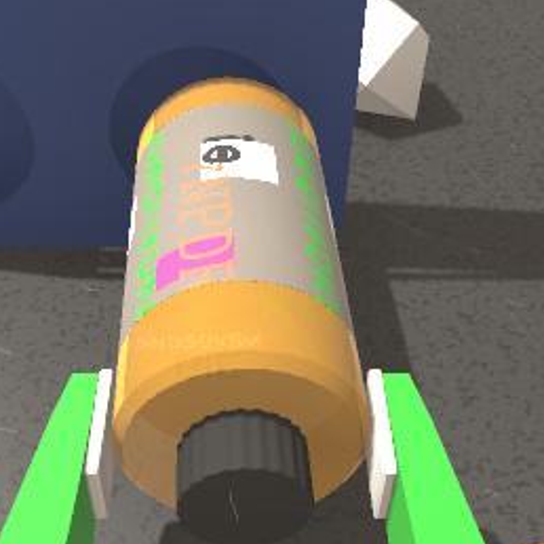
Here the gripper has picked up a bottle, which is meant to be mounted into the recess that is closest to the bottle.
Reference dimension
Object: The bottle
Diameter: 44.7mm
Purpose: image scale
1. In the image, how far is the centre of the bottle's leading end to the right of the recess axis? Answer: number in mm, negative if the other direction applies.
6.6

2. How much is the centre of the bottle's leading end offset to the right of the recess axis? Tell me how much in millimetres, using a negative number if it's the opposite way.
6.6

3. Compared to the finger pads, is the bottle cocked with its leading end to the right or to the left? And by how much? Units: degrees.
left, 2°

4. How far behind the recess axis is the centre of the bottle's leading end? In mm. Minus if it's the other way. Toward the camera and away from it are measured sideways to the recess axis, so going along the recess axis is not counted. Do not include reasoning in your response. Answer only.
4.7

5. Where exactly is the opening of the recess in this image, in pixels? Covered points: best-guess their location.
(202, 135)

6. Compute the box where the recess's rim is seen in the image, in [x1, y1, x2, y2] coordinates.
[109, 47, 294, 210]

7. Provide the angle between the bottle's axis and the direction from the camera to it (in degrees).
31°

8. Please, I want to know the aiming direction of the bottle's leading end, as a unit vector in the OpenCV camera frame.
[-0.04, -0.71, 0.71]

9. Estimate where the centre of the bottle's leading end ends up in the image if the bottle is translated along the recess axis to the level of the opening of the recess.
(227, 153)

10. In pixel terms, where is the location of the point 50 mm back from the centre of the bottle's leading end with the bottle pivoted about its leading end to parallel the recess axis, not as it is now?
(225, 289)

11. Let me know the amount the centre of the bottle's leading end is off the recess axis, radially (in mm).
8.1 mm
